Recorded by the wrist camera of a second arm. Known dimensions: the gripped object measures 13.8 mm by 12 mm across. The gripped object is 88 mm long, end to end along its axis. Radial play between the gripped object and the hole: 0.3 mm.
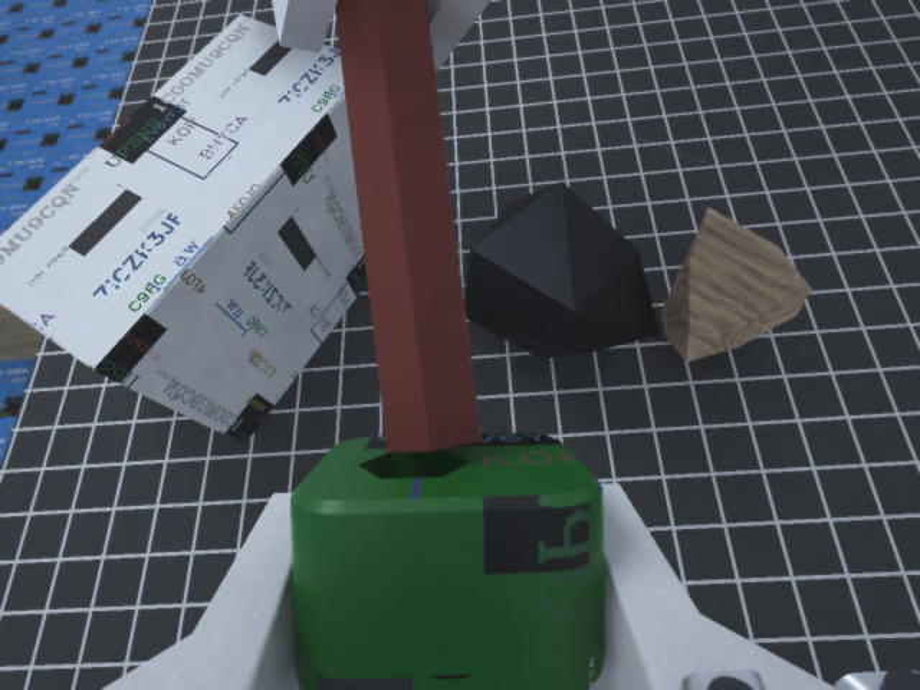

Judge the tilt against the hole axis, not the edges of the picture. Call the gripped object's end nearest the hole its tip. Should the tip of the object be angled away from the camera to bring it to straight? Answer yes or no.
yes

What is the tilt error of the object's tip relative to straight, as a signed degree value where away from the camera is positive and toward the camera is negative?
-5°

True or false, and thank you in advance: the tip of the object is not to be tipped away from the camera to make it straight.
False

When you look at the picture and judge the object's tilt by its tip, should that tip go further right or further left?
The tip should go further left.

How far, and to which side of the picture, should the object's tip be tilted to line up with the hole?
6° to the left

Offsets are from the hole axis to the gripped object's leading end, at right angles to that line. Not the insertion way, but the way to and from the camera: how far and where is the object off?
3.2 mm too far from the camera

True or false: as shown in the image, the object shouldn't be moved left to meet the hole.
False

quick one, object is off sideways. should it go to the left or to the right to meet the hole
to the left

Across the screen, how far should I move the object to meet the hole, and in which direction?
2.9 mm to the left
